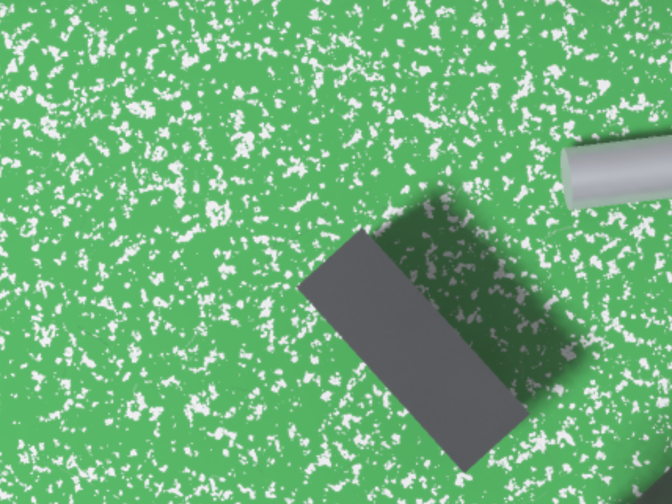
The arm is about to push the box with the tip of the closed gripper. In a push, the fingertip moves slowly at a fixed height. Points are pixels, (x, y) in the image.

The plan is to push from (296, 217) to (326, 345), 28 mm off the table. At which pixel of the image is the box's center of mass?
(410, 350)

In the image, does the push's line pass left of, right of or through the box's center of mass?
Left of it

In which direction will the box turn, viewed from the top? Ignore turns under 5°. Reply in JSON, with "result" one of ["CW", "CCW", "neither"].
{"result": "CCW"}
